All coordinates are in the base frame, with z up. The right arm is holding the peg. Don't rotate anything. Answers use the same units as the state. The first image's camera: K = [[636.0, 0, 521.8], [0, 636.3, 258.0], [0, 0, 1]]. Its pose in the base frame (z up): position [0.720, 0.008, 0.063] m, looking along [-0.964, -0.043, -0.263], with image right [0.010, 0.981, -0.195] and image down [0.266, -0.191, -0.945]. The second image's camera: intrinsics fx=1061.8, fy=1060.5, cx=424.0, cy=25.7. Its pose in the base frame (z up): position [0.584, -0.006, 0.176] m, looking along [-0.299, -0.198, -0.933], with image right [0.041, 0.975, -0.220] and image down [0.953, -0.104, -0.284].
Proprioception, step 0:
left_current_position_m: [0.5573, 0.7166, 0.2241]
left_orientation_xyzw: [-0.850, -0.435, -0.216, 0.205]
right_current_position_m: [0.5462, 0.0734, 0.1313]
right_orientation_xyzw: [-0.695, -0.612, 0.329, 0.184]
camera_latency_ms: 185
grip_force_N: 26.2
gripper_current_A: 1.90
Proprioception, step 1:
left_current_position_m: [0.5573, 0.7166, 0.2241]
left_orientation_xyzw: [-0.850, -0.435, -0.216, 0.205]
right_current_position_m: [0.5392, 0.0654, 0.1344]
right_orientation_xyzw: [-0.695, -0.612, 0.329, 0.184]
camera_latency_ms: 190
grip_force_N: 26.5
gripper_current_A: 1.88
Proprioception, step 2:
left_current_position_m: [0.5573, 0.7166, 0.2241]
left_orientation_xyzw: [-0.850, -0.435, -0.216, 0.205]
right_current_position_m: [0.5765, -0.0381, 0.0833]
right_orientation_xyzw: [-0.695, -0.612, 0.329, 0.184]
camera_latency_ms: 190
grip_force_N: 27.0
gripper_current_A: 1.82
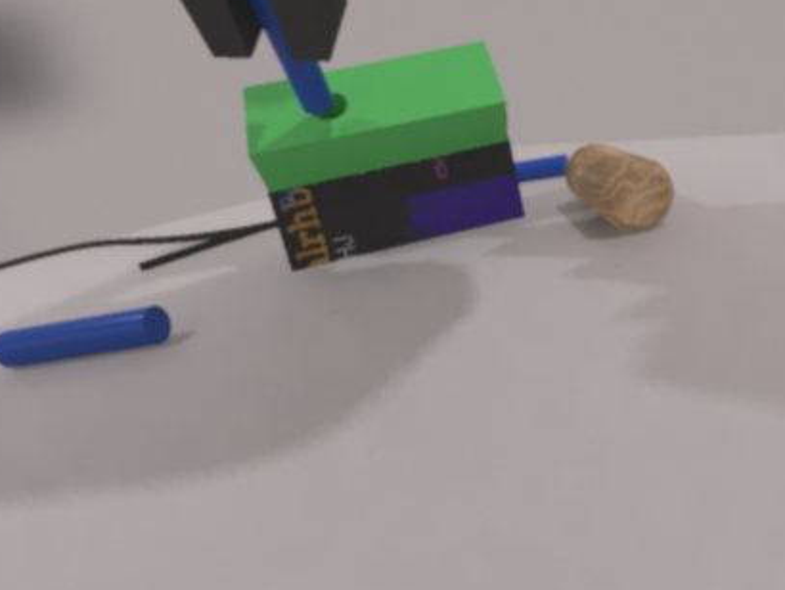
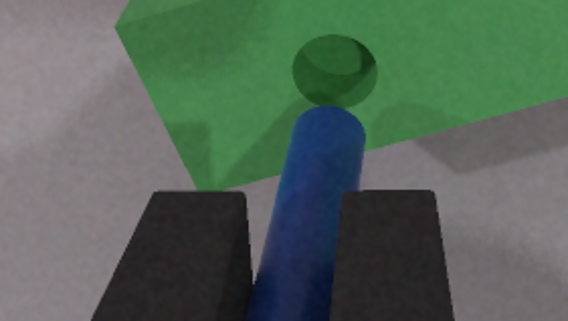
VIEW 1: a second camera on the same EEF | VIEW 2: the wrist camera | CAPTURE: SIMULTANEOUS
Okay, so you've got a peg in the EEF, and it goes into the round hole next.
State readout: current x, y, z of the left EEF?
[0.5573, 0.7166, 0.2241]
